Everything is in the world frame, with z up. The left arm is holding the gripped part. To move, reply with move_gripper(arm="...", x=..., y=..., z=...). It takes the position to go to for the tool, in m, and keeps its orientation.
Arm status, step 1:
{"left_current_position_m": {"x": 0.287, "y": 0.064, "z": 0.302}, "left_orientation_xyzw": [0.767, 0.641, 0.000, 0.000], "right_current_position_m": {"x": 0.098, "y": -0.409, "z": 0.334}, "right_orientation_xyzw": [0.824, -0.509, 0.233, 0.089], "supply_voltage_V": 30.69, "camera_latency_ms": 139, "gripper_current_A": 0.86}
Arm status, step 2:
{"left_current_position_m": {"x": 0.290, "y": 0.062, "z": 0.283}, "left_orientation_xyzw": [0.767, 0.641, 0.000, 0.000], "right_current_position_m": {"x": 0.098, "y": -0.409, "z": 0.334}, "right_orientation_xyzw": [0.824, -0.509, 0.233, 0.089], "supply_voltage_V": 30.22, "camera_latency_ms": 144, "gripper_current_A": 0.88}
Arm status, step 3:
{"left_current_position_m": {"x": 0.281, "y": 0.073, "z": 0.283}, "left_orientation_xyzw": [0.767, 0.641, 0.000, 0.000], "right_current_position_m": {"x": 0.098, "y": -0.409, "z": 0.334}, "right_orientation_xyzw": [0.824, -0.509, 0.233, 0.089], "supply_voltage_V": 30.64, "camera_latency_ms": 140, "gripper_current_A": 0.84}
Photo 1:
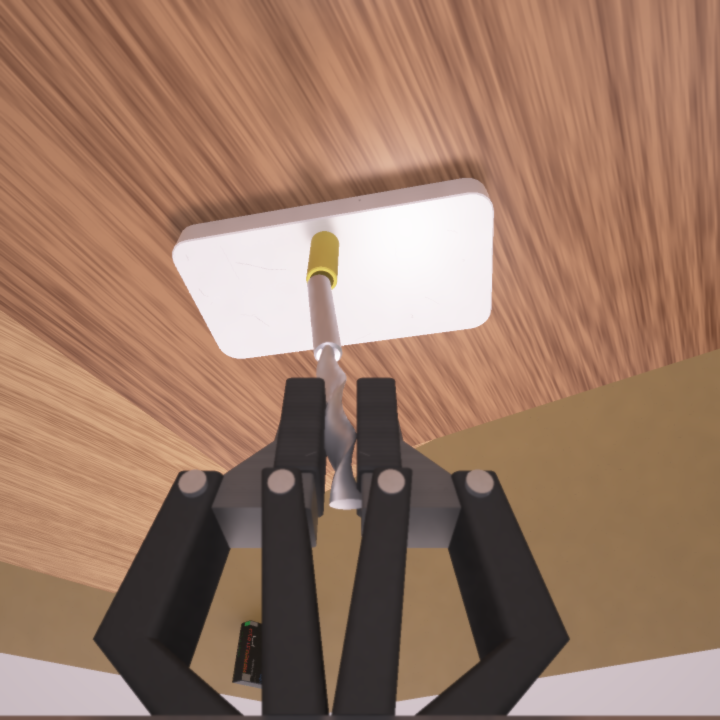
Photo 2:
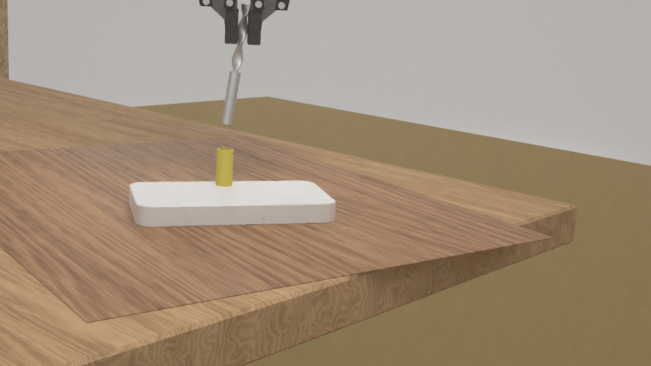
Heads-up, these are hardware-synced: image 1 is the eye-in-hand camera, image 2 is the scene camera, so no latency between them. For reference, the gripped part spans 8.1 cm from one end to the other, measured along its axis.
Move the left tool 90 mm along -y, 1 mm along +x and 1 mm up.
move_gripper(arm="left", x=0.282, y=-0.017, z=0.284)
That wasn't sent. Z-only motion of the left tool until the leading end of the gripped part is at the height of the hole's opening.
move_gripper(arm="left", x=0.281, y=0.073, z=0.268)
